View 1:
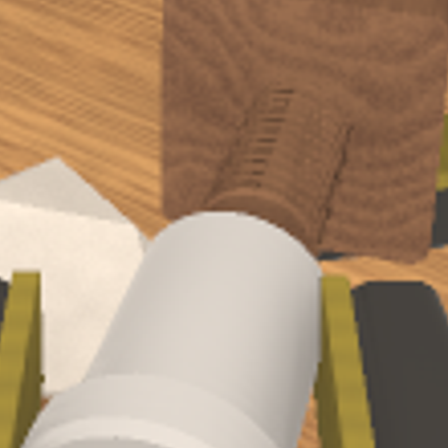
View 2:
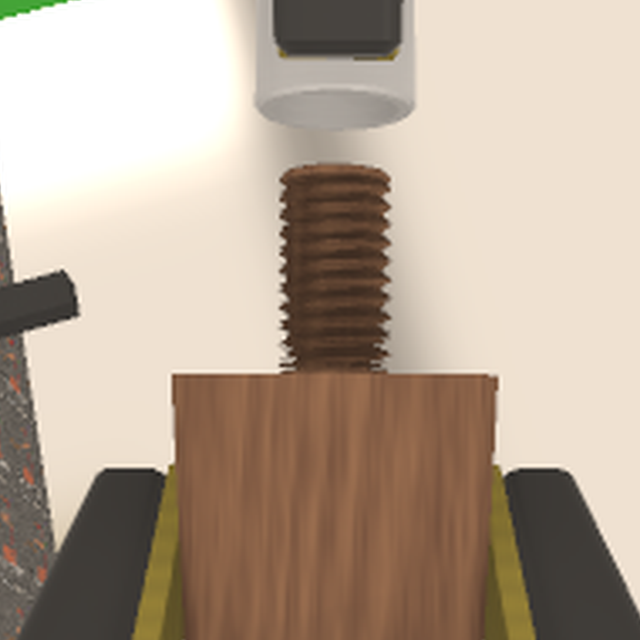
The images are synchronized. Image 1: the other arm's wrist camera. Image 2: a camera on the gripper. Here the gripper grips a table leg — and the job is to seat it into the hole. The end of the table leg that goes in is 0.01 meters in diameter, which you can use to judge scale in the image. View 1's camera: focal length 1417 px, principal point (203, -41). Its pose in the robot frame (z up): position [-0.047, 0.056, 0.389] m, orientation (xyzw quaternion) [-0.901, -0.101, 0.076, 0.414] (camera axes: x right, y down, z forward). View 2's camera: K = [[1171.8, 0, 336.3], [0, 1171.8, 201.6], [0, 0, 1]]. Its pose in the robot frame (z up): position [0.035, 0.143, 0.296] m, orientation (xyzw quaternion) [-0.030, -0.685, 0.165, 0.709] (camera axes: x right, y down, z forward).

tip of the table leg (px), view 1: (253, 245)
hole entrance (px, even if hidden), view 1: (235, 291)
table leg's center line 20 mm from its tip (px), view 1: (302, 114)
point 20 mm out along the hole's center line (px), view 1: (289, 148)
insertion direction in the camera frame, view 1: [-0.25, 0.40, -0.88]
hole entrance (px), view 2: (335, 111)
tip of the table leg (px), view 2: (335, 175)
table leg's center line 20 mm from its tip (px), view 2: (334, 407)
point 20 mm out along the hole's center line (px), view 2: (334, 338)
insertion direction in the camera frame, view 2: [0.00, -0.98, 0.19]
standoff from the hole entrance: 5.8 mm
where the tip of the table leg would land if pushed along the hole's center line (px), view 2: (335, 111)
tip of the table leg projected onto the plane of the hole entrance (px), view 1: (235, 291)
